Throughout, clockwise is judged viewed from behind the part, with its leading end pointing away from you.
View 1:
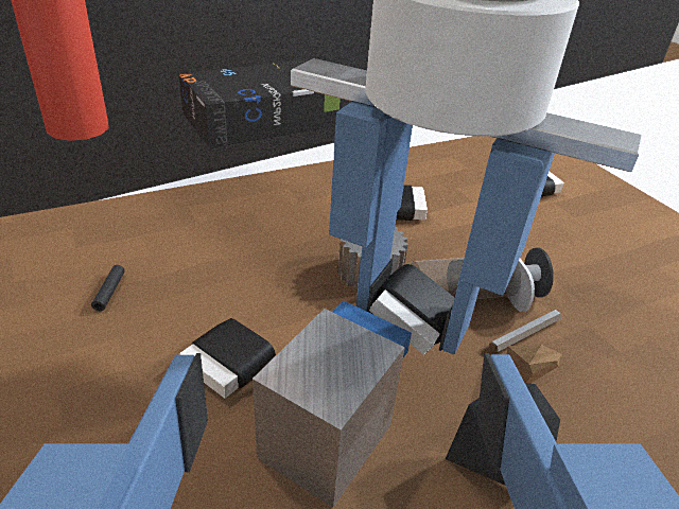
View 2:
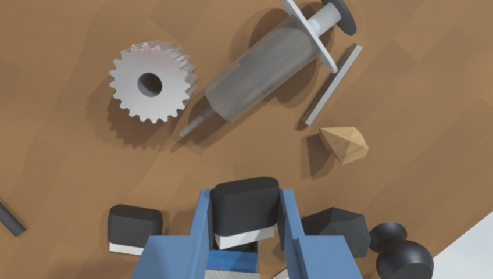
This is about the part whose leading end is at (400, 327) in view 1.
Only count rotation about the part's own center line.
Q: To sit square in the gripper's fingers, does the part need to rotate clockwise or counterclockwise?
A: clockwise
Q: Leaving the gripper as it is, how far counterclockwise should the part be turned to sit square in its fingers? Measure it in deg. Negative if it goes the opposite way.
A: -22.3
